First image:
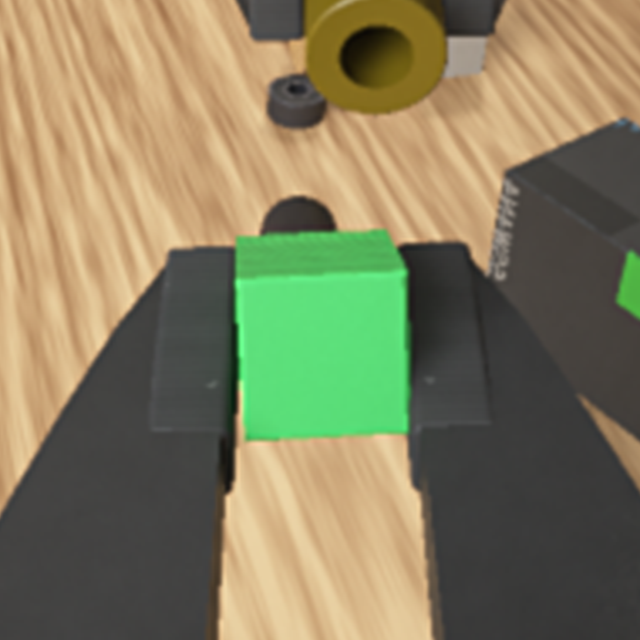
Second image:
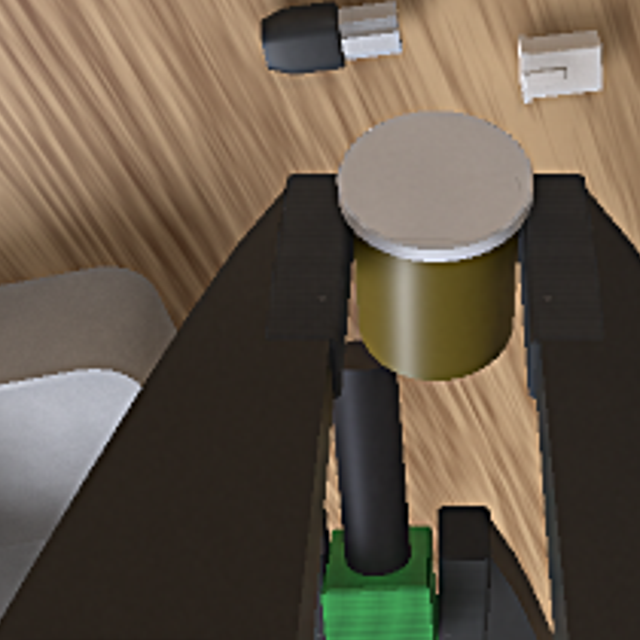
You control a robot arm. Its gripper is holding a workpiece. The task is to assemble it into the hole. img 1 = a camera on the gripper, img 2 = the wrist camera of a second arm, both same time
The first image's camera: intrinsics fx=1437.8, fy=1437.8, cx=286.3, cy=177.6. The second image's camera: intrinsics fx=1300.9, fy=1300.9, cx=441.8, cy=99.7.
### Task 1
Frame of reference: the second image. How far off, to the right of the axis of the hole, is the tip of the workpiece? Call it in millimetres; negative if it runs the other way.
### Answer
-11.7

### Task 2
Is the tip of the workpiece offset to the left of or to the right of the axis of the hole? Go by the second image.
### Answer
left

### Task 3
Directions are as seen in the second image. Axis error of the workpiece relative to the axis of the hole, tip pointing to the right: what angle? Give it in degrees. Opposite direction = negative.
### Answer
-2

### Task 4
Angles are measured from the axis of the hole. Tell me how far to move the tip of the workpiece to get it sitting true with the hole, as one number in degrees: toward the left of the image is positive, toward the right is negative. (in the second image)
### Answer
-2°

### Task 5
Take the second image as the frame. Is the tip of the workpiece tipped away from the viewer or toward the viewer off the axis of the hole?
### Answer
away

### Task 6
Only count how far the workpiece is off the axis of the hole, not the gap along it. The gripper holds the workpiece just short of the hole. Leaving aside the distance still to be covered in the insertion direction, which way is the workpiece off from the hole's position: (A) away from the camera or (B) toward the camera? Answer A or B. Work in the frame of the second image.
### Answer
A

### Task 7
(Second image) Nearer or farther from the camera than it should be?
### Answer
farther
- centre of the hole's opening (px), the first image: [376, 57]
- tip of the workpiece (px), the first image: [298, 233]
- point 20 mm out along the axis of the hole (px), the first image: [382, 131]
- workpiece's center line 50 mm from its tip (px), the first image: [319, 332]
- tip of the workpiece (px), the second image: [361, 354]
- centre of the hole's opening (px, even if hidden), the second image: [436, 318]
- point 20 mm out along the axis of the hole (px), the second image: [436, 400]
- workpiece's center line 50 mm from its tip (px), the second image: [383, 613]
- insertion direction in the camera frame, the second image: [0.00, -0.75, -0.66]
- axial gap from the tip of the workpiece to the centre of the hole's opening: 26.3 mm
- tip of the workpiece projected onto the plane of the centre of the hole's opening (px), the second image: [354, 247]
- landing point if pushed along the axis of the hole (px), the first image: [298, 131]

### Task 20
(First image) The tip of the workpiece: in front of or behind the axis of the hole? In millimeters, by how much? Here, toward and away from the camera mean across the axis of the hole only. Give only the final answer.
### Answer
behind, 13.5 mm
